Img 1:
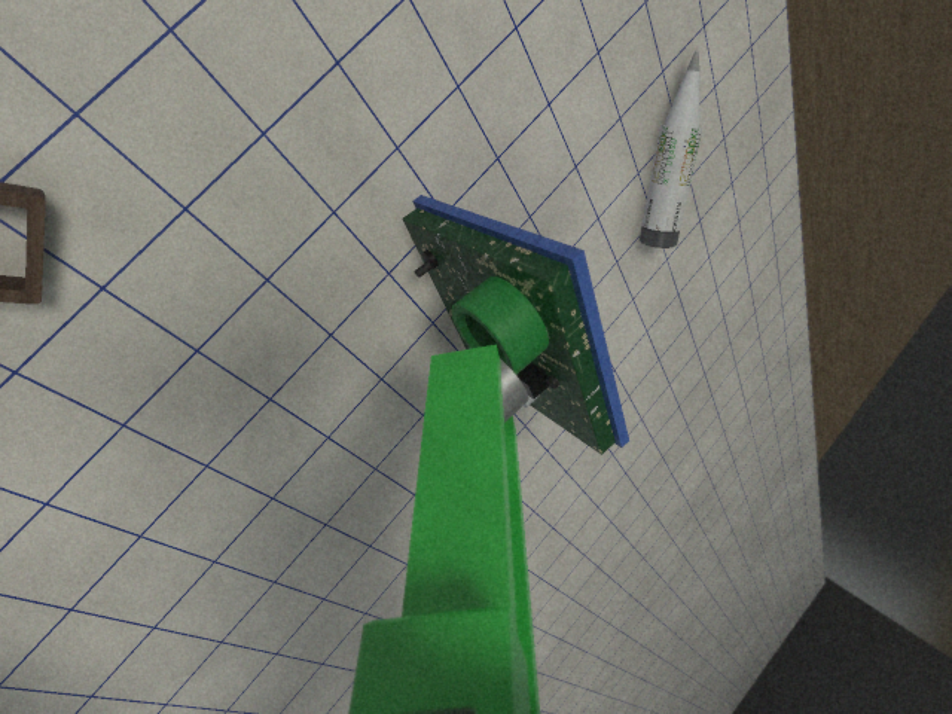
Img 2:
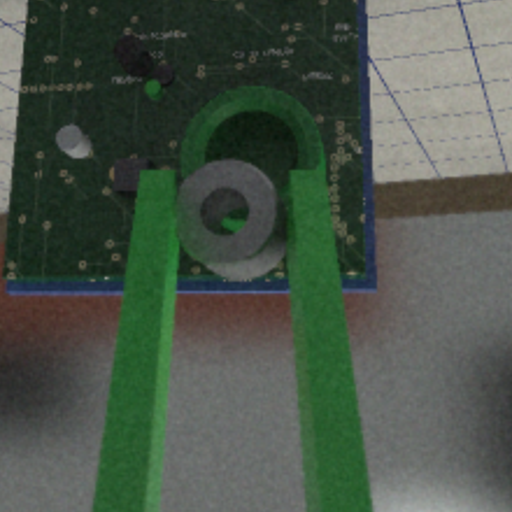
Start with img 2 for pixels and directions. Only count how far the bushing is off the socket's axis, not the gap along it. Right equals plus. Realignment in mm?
0.9 mm
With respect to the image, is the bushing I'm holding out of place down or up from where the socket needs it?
down
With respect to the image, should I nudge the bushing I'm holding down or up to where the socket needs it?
up
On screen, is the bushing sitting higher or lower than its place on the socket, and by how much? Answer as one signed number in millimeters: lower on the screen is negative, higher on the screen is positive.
-16.5 mm
